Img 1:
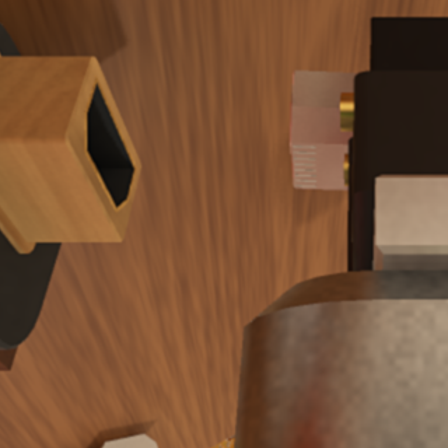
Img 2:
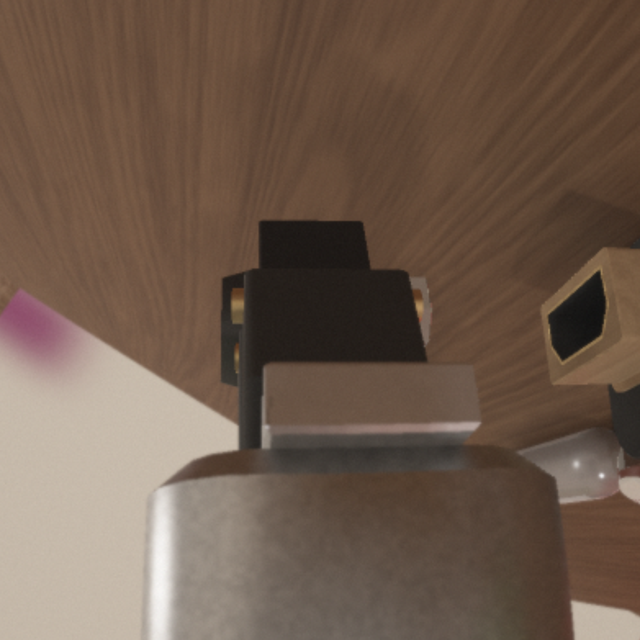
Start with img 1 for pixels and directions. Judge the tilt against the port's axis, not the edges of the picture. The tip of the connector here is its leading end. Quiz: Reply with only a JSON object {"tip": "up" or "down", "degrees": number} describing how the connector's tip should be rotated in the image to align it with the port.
{"tip": "down", "degrees": 2}
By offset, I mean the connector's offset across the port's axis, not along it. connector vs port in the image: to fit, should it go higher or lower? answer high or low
low
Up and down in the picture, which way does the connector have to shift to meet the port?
Down
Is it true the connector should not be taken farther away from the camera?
No
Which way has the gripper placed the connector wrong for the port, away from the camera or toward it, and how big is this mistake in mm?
Toward the camera, 5 mm.
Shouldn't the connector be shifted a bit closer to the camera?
No
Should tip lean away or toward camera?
away
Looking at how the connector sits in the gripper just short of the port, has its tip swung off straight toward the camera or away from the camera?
Its tip has swung 2° toward the camera.
